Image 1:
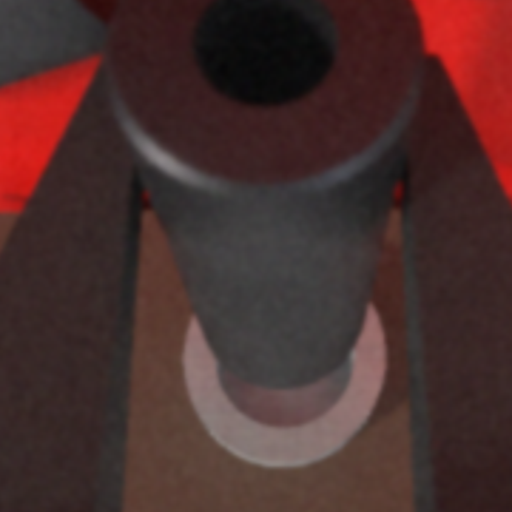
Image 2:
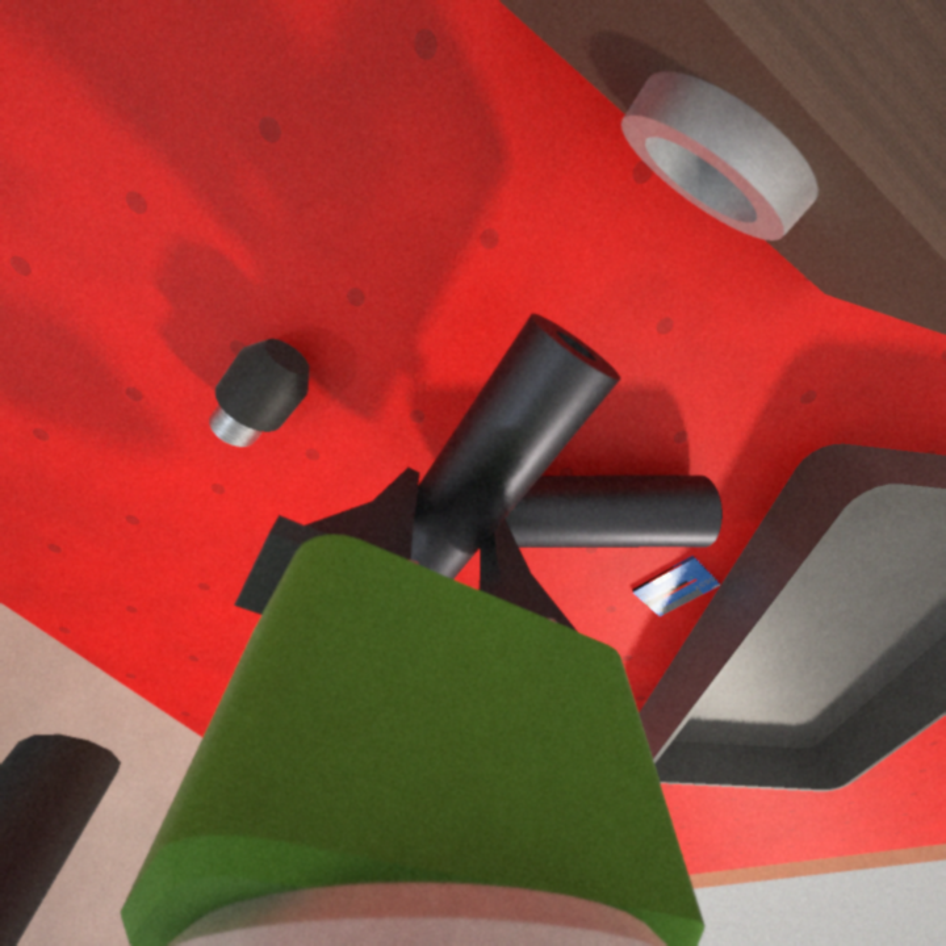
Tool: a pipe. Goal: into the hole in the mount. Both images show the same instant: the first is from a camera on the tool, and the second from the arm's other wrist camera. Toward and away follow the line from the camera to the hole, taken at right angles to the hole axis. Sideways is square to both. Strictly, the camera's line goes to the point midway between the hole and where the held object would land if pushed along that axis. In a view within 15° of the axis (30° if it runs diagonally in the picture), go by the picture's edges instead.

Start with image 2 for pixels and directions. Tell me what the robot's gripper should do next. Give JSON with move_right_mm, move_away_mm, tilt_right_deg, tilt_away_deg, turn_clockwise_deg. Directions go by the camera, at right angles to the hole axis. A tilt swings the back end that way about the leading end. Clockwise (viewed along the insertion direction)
{"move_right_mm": -0.1, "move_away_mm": 0.0, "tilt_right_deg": 0, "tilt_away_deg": 0, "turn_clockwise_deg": 0}
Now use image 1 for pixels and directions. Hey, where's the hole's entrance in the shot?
[285, 352]
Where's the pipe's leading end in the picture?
[282, 300]
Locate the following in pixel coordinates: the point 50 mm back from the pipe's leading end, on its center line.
[275, 188]
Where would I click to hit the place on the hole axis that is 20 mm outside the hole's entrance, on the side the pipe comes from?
[284, 328]
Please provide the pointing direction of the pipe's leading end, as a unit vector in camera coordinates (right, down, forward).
[-0.04, 0.50, 0.86]
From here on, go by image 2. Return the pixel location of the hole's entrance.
[699, 181]
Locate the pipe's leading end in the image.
[576, 345]
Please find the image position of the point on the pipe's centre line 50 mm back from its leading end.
[470, 489]
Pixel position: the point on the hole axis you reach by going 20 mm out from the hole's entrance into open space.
[630, 273]
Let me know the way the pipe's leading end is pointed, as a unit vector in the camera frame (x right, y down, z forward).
[0.52, -0.71, -0.47]
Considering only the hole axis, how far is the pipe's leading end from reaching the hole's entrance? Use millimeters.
39.0 mm
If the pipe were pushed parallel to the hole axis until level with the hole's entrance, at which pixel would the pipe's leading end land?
[699, 182]
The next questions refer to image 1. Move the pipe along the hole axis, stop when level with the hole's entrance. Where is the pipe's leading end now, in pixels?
[284, 352]
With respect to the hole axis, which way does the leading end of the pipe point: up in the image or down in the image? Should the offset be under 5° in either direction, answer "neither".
neither
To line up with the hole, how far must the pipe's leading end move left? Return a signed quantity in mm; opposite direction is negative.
-0.1
